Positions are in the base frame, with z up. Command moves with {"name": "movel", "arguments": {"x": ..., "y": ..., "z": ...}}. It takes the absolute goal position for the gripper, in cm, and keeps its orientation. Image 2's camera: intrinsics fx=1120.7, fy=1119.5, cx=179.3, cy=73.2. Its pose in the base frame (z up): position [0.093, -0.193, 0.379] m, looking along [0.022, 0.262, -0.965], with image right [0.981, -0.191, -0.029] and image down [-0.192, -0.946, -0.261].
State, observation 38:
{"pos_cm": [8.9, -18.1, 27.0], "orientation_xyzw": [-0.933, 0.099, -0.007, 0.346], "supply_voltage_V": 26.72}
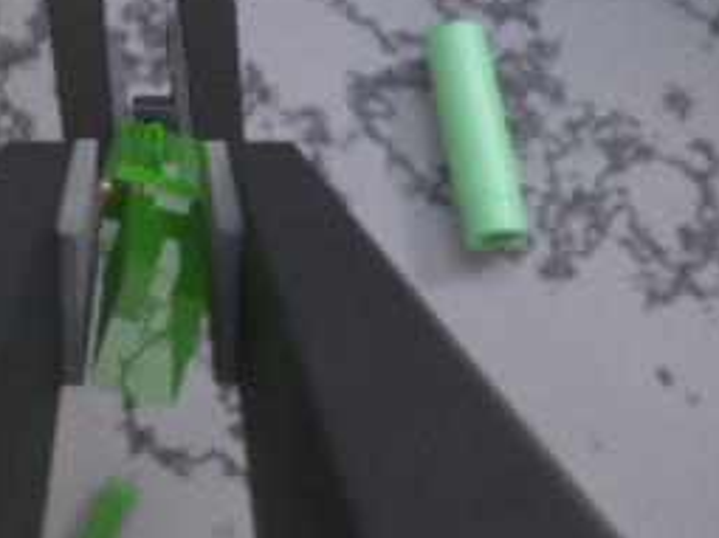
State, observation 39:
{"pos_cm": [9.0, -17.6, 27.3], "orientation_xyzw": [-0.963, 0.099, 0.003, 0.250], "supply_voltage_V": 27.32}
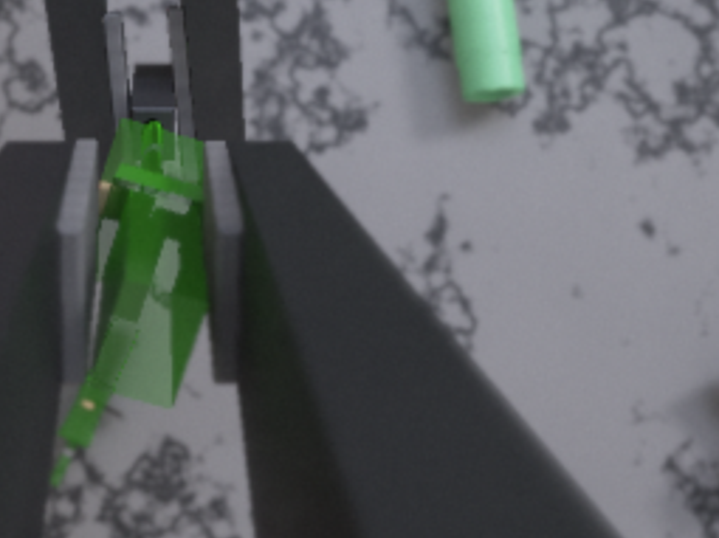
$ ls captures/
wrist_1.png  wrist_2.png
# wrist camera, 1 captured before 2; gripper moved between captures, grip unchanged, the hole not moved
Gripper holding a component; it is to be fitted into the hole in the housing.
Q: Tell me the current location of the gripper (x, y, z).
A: [9.0, -17.6, 27.3]
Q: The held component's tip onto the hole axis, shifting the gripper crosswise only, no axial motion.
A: {"name": "movel", "arguments": {"x": 9.0, "y": -17.6, "z": 27.3}}
